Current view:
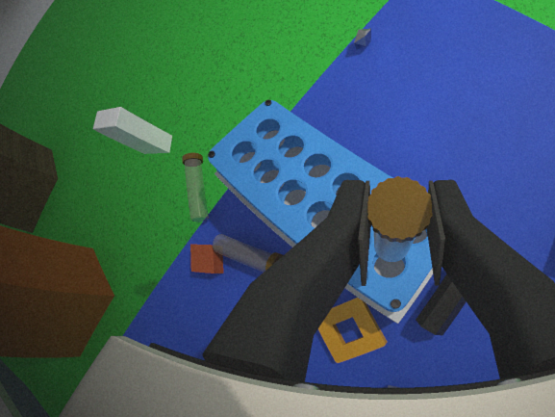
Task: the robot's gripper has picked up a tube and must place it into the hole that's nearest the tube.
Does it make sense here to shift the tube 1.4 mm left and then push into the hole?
Not yet. Tilt the tube's tail end 2 degrees left and 4 degrees up in the image, pivoting on its leading end. Then make that move, and push it straight in.

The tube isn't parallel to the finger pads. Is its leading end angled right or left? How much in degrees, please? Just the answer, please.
left, 2 degrees
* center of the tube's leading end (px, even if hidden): [391, 245]
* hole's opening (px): [389, 262]
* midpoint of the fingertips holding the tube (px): [399, 203]
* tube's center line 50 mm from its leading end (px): [397, 220]
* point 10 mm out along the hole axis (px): [389, 258]
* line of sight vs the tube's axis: 12 degrees

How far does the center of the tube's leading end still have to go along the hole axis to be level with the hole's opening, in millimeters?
Hard to tell from nearly end-on: roughly 22 to 45 mm. A side view would help.
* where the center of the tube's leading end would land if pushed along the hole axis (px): [391, 262]
